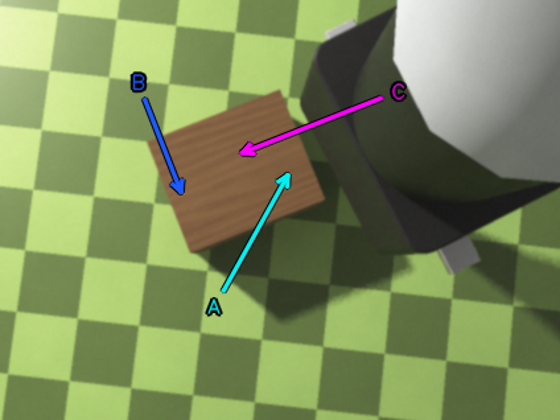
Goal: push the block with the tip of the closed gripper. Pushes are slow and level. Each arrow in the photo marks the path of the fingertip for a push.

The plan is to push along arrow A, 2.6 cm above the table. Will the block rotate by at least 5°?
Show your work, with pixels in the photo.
The push goes from (223, 290) to (287, 175).
In the photo, it goes mostly up.
The center of mass is at (236, 175).
The push's line passes right of the center of mass.
Pushing up, right of the center of mass, turns it counterclockwise.
Answer: Yes.
